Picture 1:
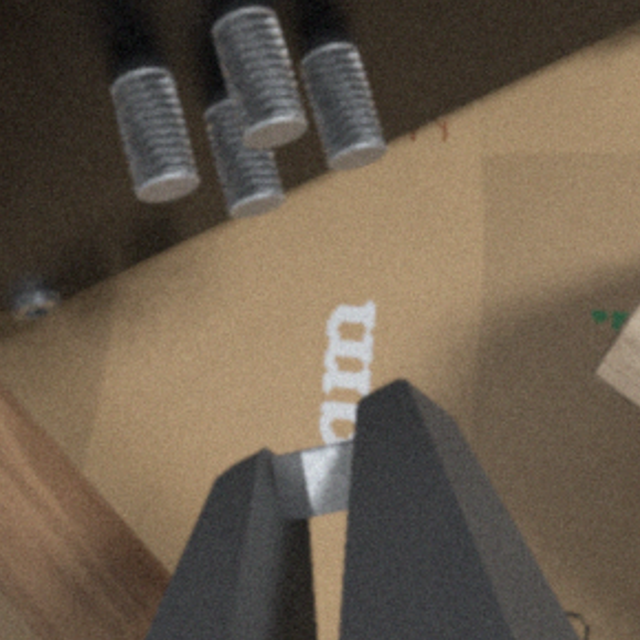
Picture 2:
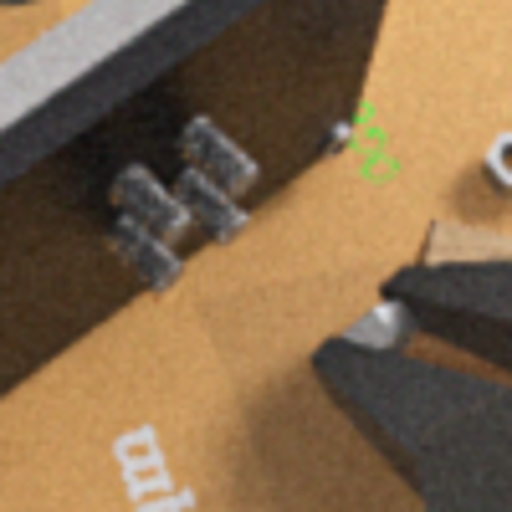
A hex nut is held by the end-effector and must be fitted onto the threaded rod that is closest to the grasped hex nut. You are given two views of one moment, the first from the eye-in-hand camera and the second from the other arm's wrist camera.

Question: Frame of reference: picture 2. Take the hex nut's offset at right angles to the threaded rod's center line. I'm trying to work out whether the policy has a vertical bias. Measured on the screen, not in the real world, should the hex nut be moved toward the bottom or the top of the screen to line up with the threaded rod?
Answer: Top
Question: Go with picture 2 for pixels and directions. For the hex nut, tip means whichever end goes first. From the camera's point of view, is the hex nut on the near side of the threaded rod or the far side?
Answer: The near side.
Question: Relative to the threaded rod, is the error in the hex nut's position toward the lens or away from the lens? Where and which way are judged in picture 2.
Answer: Toward the lens
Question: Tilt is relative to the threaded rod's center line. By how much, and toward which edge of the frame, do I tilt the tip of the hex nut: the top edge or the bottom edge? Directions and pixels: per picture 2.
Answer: 8° toward the bottom edge
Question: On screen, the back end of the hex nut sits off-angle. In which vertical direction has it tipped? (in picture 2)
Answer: Down
